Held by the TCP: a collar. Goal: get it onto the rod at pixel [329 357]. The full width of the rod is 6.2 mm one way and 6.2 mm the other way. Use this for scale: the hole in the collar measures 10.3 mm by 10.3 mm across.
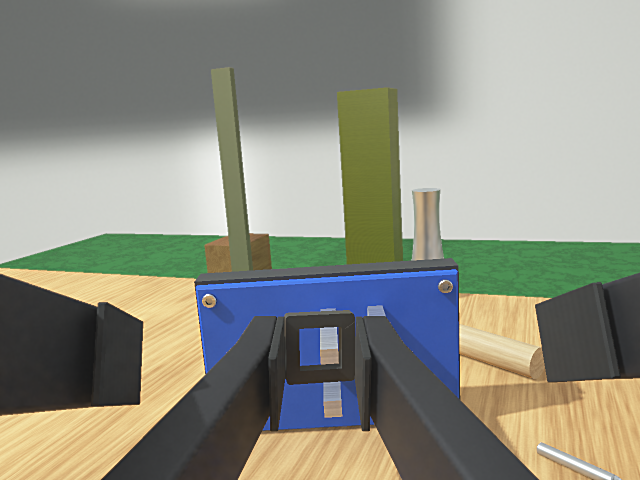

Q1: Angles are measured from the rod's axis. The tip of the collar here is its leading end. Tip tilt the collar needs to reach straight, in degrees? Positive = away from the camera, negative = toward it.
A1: -8°

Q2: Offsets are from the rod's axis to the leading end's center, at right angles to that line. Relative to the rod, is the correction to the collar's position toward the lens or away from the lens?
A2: Away from the lens

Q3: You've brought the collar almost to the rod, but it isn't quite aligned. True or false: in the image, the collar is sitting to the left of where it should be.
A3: True

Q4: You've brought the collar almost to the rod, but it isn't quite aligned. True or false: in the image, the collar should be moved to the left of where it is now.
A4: False

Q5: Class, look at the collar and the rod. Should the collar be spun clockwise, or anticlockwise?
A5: anticlockwise

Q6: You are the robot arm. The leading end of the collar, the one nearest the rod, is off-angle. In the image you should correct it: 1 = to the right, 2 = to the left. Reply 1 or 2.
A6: 1

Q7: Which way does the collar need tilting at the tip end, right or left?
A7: Right

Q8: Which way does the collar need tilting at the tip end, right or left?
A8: Right
